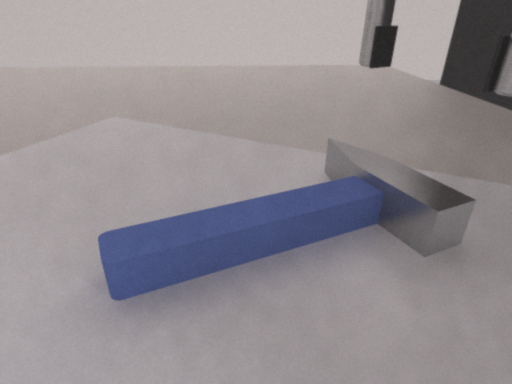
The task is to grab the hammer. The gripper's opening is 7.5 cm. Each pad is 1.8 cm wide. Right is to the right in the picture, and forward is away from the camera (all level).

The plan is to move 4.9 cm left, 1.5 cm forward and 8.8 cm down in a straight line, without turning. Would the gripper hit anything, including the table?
Yes.
